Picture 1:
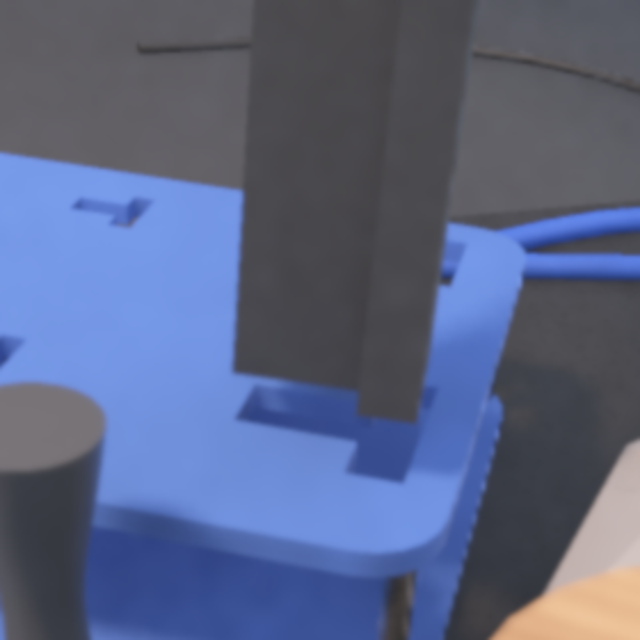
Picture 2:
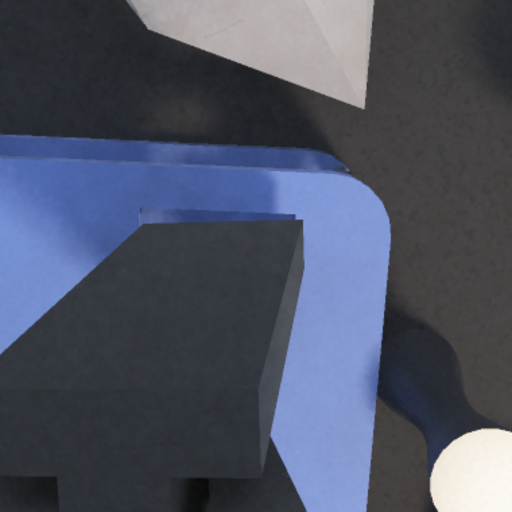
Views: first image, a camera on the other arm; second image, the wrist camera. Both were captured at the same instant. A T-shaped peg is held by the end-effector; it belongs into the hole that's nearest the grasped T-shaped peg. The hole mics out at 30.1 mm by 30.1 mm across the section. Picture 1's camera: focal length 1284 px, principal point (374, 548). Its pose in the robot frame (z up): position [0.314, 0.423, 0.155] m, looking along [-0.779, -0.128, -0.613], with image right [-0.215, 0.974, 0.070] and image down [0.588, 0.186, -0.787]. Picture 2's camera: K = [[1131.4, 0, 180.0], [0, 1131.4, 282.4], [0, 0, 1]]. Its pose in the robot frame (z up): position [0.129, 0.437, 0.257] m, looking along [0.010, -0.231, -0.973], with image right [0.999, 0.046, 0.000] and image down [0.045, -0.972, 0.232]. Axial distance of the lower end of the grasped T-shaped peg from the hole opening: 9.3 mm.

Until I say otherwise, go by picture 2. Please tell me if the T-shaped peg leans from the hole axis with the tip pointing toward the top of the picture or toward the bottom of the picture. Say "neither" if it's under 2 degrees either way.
neither
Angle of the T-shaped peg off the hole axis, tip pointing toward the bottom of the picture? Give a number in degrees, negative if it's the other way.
1
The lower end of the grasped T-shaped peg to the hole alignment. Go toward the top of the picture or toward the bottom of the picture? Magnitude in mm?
up, 0.3 mm
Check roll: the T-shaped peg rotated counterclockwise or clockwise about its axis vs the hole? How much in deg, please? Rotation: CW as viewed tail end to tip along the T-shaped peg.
counterclockwise, 6 degrees
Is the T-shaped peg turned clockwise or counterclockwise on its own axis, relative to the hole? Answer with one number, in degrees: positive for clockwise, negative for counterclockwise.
-6
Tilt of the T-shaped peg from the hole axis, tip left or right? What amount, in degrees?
right, 8 degrees
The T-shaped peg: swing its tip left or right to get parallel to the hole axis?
left
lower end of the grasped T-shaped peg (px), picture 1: (331, 373)
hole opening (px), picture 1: (332, 417)
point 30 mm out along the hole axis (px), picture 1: (342, 247)
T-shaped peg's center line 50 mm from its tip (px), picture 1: (364, 40)
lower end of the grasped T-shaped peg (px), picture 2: (225, 299)
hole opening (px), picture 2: (213, 286)
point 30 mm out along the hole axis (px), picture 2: (218, 328)
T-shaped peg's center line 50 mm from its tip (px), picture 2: (188, 378)
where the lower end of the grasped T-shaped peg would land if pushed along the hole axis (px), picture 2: (223, 288)
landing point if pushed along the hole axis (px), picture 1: (328, 423)
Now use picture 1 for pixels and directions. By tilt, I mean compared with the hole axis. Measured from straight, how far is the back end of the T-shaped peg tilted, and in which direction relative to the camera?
8°, away from the camera
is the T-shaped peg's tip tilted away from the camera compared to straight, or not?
no
